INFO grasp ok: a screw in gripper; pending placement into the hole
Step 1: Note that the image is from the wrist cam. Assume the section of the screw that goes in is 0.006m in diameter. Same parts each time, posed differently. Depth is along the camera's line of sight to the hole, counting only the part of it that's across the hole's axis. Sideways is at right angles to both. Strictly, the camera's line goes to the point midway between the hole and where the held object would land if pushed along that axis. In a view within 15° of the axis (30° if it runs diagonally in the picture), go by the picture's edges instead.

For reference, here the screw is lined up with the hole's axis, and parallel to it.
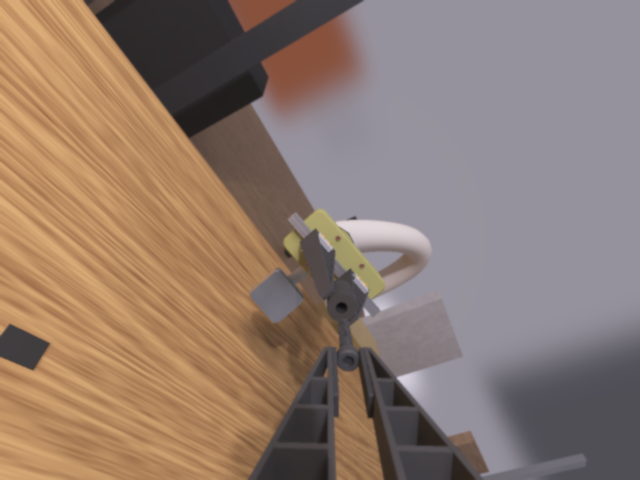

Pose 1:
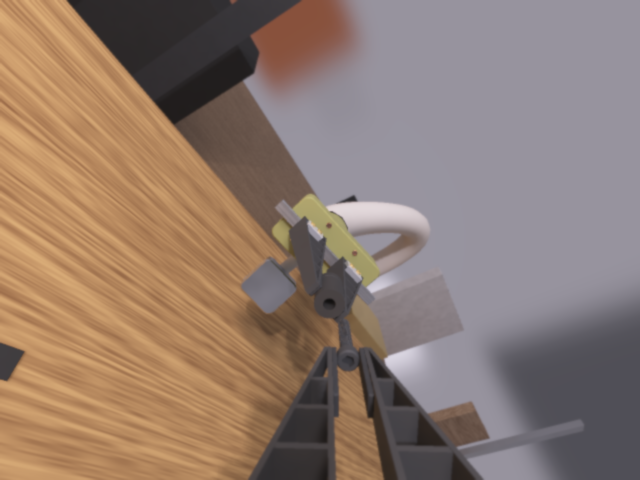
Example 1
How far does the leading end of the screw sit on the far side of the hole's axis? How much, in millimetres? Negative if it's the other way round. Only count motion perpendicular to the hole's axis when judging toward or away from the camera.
6
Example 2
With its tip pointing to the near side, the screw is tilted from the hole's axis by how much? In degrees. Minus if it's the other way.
-4

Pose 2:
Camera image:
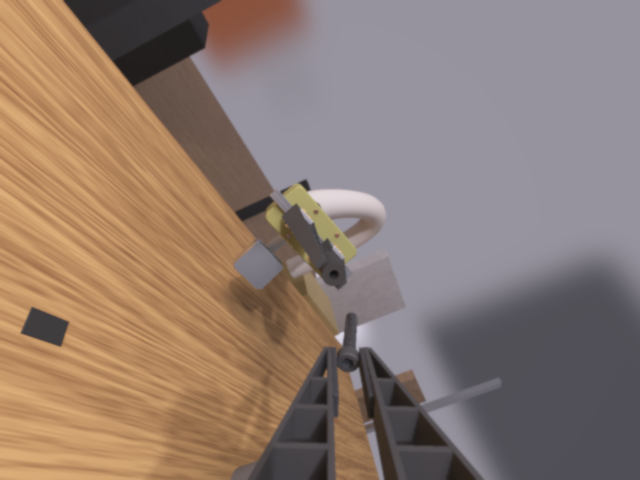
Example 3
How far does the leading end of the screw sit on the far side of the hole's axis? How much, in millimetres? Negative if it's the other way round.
-3

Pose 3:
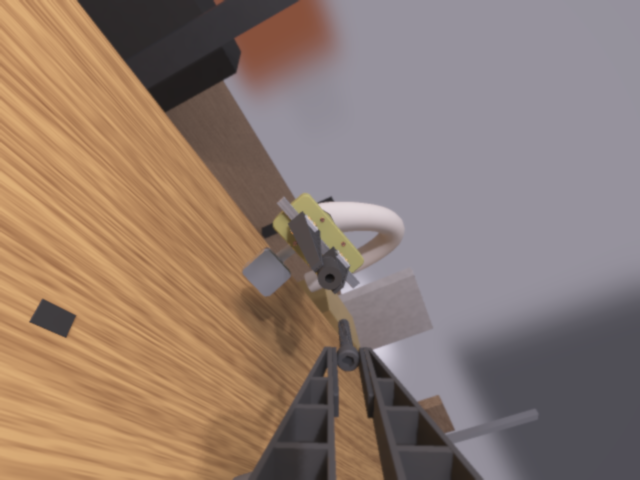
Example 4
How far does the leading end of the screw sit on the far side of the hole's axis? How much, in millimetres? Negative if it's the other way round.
3
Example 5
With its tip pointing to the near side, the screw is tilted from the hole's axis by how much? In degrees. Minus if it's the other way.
-5

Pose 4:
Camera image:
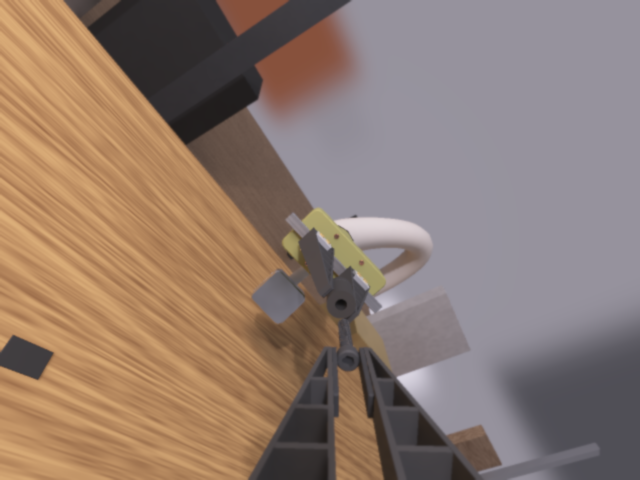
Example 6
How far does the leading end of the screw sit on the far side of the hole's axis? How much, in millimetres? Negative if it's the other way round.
2
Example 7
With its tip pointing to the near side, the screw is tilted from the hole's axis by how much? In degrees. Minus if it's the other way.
0

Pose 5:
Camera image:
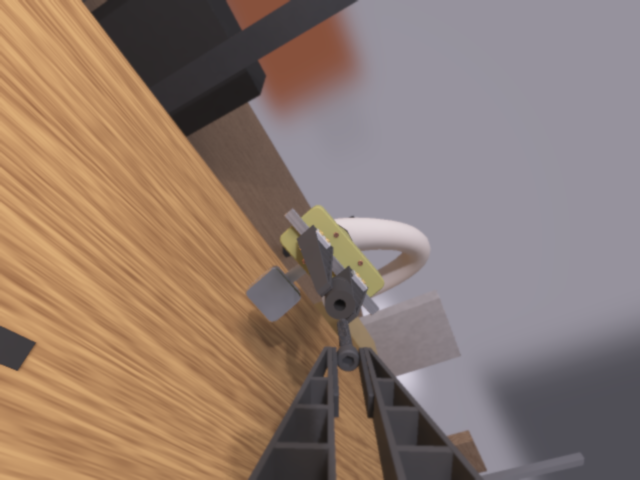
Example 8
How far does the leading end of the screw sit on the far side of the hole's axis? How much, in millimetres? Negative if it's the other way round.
4
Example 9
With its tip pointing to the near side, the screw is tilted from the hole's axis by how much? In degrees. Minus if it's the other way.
0

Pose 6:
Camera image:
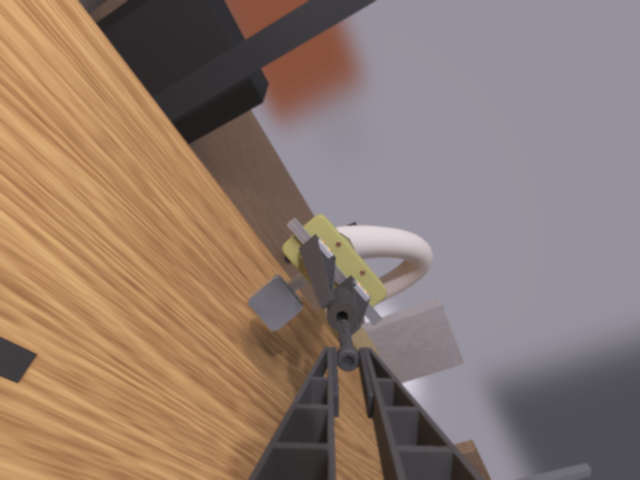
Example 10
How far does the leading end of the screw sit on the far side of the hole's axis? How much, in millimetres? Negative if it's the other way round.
-1
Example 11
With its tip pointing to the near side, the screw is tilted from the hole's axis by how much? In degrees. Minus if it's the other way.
0

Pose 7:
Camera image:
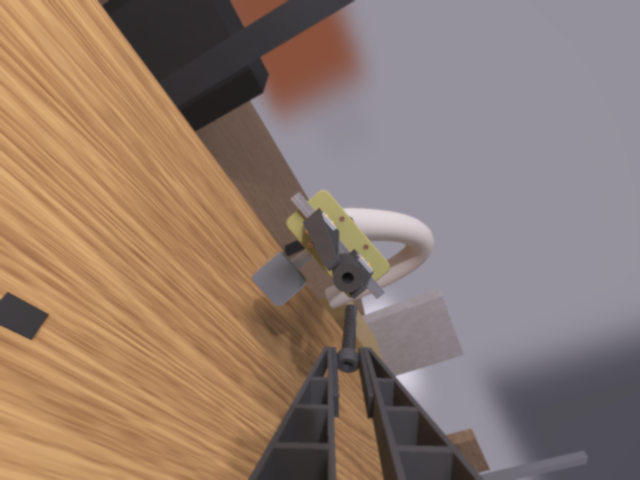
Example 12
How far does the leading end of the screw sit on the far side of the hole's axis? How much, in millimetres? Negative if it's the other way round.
9
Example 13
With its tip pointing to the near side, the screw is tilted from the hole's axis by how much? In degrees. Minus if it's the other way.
16
